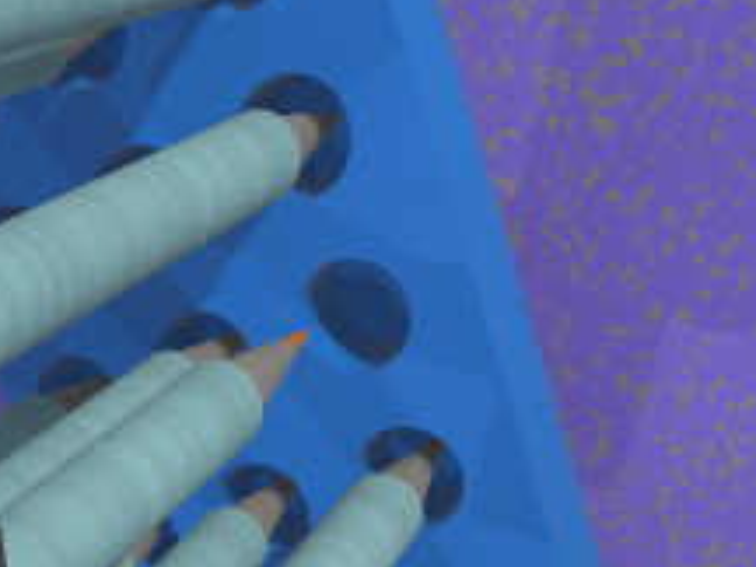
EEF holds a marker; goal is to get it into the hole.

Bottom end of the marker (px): (303,335)
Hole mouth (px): (352,317)
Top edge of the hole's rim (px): (360,259)
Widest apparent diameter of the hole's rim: 118 px
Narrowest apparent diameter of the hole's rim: 110 px
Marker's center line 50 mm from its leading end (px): (175,442)
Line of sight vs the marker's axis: 28 degrees
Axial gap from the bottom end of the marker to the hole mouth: 14 mm
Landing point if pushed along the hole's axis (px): (332,311)
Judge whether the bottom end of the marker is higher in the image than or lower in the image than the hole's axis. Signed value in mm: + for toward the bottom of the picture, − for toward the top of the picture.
-1
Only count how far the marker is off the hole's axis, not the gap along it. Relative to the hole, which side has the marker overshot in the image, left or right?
Left
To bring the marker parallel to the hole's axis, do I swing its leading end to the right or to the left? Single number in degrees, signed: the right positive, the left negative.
0
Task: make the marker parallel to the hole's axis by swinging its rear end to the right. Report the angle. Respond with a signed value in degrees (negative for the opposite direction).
0
